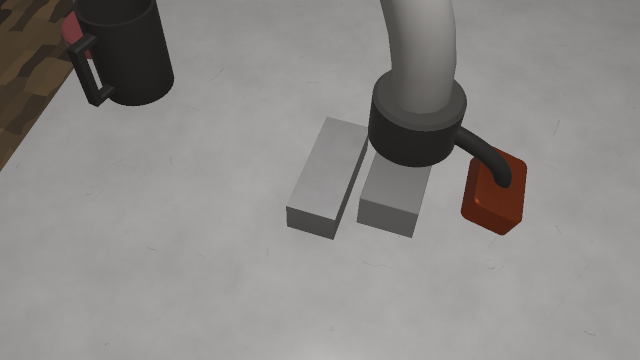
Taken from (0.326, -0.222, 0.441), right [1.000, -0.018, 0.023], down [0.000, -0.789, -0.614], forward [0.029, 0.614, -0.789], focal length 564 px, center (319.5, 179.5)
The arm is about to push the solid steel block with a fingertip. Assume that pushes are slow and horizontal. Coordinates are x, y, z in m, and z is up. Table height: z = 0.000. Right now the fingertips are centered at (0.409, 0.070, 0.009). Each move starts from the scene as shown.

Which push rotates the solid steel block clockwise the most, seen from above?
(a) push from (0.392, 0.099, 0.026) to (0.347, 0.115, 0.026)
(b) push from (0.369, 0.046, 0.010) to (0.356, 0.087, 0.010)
(b)

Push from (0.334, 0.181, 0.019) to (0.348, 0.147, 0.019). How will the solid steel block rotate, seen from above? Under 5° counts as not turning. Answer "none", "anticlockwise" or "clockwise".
clockwise

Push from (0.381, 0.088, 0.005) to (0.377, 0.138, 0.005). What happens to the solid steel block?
It slides, and turns counterclockwise by about 10° (seen from above).

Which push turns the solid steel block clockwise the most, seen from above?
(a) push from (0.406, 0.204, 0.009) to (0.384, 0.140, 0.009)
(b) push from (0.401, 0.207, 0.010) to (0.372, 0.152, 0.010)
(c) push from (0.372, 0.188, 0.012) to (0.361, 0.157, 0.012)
(a)

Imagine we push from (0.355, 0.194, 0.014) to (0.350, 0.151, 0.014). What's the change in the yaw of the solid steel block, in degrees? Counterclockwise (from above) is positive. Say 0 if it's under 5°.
0

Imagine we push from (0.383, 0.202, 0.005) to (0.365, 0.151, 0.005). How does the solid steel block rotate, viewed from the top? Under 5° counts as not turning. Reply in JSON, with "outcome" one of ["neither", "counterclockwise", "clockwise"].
{"outcome": "neither"}

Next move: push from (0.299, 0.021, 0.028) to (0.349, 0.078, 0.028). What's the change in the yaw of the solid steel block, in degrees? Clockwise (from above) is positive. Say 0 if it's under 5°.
-6

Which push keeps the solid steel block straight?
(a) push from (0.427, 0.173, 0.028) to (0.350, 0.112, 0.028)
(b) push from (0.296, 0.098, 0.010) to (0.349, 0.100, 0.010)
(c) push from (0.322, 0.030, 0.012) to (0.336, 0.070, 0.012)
(c)

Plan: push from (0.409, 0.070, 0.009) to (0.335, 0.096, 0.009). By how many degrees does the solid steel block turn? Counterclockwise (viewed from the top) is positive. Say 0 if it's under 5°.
-32

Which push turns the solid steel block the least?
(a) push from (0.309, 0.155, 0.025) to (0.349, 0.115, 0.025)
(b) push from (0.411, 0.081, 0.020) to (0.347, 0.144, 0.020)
(a)
